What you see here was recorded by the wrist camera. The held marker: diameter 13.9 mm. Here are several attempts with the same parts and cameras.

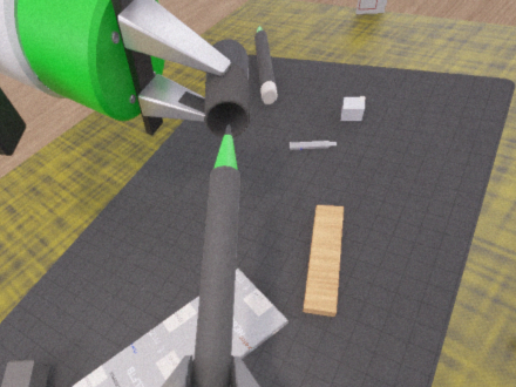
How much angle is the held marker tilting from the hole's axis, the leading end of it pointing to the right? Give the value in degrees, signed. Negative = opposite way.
3
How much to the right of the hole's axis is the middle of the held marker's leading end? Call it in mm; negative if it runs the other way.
0.8
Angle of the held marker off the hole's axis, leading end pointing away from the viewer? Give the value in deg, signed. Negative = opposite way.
-1
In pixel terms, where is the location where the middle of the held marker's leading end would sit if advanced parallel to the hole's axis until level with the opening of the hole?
(228, 111)

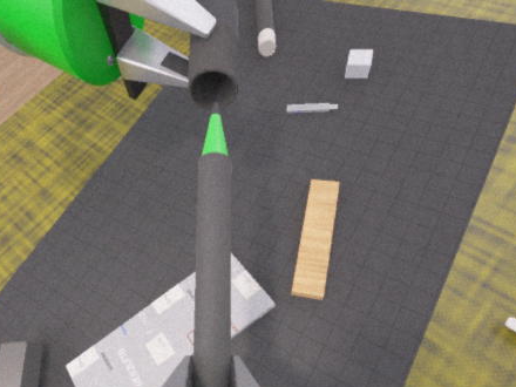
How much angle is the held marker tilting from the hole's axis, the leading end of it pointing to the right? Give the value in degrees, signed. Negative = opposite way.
0
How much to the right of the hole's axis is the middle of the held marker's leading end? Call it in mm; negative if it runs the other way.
1.3
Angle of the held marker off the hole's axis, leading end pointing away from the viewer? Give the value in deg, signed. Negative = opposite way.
0
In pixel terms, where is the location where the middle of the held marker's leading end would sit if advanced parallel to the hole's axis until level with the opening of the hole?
(216, 82)

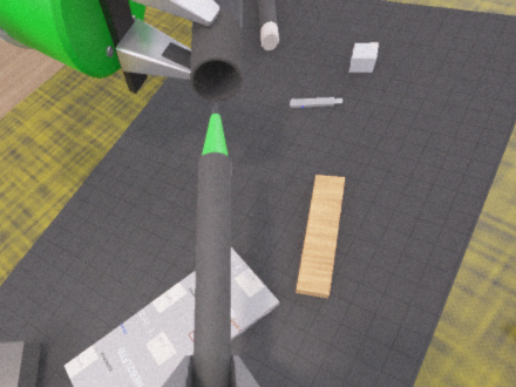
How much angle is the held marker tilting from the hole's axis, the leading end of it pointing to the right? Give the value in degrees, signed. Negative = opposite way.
0
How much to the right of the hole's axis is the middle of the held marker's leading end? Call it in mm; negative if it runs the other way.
0.0
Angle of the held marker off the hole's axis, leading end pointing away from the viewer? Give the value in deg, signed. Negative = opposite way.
0
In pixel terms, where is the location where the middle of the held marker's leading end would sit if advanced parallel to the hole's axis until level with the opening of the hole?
(216, 81)

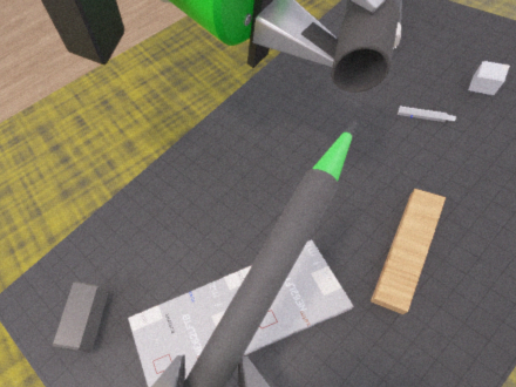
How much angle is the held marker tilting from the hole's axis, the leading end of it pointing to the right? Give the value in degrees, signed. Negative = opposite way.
16
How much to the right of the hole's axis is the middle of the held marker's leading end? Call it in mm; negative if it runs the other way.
2.2
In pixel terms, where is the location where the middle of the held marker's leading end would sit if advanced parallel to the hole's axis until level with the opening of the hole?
(366, 62)

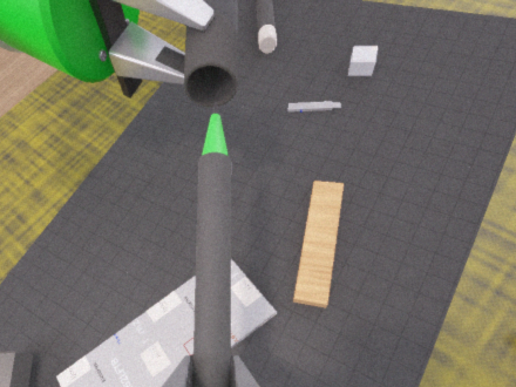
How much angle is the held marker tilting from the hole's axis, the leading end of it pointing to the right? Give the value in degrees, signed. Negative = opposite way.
0
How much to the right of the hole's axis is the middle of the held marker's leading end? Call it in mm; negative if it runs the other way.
2.4
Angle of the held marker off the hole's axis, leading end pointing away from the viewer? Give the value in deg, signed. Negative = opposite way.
0
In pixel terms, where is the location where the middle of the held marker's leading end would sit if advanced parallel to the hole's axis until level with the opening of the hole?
(215, 92)

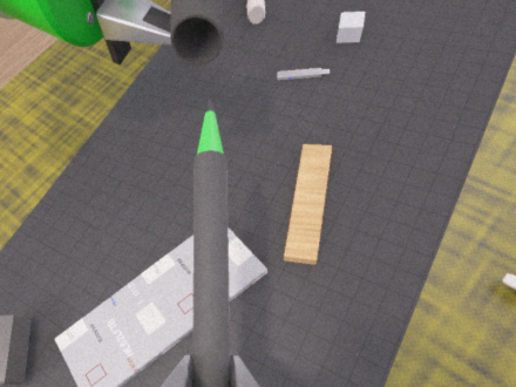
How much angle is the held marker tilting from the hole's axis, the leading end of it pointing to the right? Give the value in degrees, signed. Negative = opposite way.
0
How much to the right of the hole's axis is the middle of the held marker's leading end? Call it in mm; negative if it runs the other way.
5.8
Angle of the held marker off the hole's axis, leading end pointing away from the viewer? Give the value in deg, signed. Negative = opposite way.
0
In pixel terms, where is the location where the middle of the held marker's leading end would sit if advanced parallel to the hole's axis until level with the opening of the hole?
(209, 47)

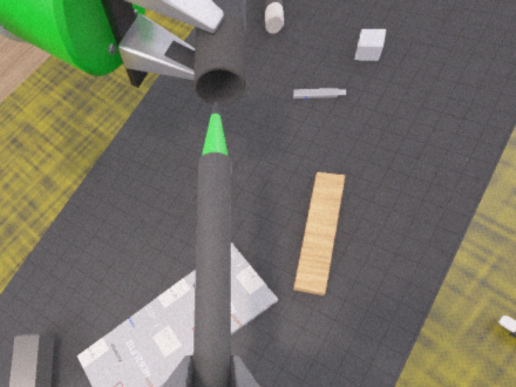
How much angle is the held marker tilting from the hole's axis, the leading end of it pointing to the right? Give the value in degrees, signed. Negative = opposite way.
0
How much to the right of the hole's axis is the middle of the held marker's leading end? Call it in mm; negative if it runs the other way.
-1.6
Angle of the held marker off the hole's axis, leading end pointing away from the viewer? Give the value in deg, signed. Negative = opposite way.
5
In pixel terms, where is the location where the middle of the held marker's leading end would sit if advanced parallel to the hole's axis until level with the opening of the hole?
(216, 83)

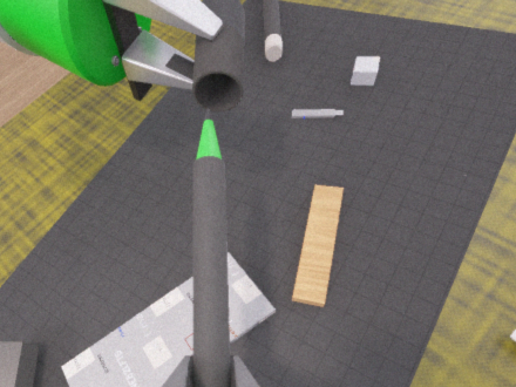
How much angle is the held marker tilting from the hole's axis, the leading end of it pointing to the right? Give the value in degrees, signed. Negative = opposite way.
-3
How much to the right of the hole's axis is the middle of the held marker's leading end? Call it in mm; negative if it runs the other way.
-3.9
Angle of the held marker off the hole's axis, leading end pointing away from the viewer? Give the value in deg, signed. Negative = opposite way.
1
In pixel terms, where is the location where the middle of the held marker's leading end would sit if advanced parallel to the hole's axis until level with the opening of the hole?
(209, 92)
